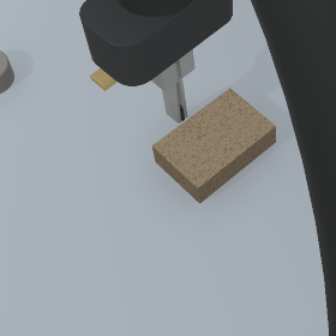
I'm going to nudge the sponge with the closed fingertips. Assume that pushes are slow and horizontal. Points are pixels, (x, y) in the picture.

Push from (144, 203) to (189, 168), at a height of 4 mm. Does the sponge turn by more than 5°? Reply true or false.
false
